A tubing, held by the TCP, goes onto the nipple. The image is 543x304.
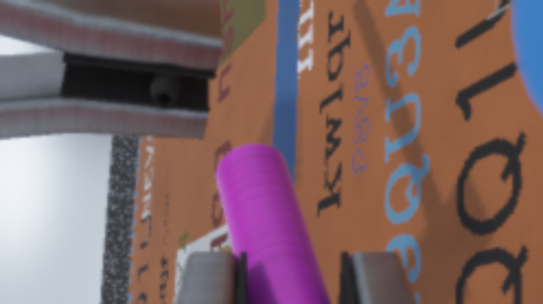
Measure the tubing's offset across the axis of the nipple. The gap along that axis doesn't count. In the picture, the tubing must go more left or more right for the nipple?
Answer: More left
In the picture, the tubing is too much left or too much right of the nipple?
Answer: Too much right
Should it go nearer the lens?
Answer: No
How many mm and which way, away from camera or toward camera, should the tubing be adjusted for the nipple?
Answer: 6.3 mm away from the camera.
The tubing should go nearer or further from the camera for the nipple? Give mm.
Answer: Further, 6.3 mm.
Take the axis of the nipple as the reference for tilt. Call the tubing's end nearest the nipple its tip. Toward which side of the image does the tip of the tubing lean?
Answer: Left
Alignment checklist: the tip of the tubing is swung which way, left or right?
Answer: left
